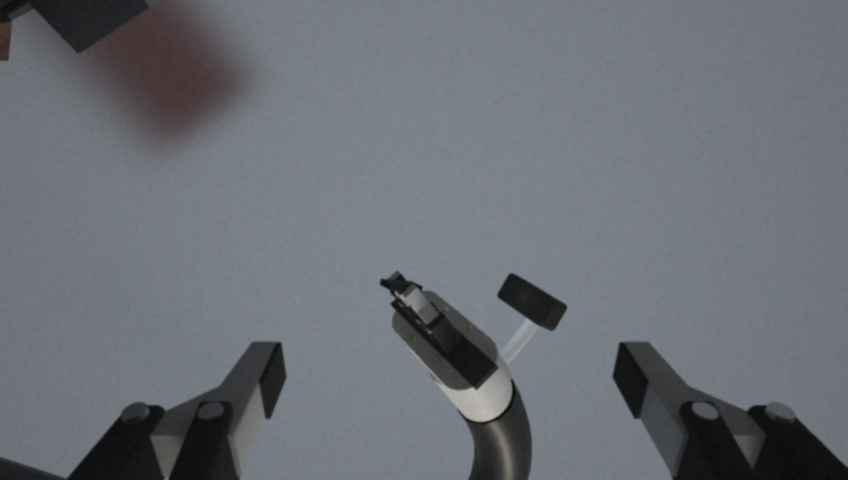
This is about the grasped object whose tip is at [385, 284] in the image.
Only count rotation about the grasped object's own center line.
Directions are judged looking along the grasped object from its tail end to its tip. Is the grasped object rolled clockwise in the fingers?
yes
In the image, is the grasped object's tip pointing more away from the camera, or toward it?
toward
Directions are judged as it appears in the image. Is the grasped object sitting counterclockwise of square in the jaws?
yes
